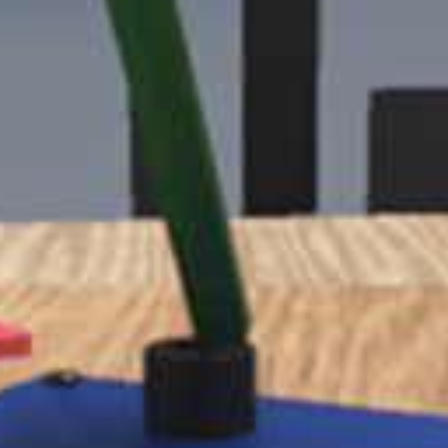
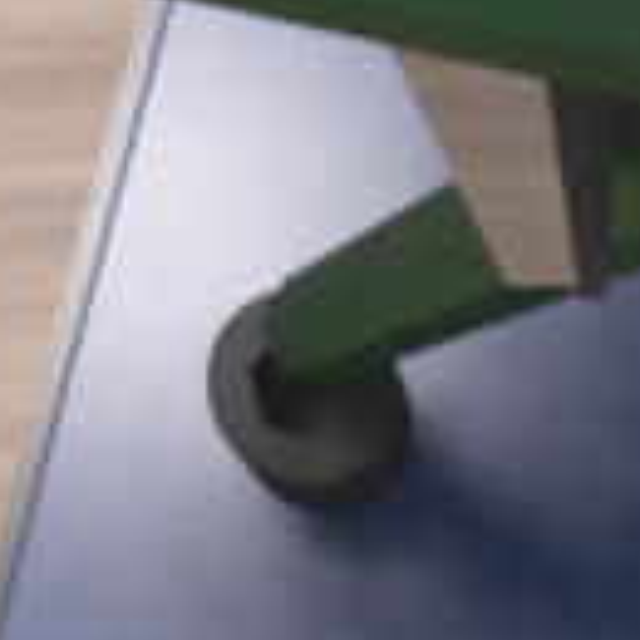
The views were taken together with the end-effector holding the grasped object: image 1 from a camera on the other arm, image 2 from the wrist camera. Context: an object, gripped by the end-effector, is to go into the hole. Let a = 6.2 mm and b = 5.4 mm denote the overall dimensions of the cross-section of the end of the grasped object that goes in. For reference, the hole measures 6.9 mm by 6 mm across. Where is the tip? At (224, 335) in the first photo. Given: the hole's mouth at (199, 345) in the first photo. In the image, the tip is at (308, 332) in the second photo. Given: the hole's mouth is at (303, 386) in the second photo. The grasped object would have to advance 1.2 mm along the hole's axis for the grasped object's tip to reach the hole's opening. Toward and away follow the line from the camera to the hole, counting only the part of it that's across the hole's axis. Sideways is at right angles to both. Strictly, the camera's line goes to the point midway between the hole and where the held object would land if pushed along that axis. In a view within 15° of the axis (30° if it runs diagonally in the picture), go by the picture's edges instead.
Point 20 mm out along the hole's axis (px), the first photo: (197, 142)
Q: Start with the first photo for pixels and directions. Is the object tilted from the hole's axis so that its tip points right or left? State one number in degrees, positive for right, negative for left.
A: 12
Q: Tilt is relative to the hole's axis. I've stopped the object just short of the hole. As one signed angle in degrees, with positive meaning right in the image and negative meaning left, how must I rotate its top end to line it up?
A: 12°
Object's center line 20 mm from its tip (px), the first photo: (180, 159)
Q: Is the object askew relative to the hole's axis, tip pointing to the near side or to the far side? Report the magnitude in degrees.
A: 22 degrees to the far side
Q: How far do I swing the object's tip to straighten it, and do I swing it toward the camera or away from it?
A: 22°, toward the camera
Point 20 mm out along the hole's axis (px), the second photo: (237, 275)
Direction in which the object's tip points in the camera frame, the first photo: [0.23, 0.70, 0.67]
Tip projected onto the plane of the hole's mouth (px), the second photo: (312, 339)
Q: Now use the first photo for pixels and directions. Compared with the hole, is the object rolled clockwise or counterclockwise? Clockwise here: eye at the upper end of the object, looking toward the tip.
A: Counterclockwise
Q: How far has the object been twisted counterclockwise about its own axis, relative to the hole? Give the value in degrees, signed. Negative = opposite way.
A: 18
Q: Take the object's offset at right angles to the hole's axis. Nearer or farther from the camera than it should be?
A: nearer
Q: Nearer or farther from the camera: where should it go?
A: farther
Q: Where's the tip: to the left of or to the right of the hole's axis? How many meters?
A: 0.003 m right
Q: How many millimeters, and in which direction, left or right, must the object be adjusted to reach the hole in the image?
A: 3 mm, left
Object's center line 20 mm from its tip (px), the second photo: (416, 281)
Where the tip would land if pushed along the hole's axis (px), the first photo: (224, 347)
